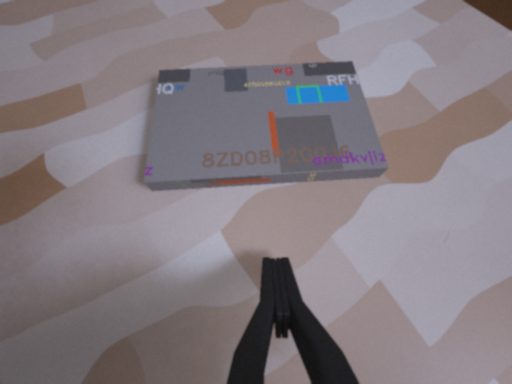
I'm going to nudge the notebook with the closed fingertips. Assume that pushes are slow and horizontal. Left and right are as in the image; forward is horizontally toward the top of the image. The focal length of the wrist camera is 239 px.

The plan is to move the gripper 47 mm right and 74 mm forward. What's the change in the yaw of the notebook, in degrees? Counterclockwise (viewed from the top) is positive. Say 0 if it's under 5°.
17
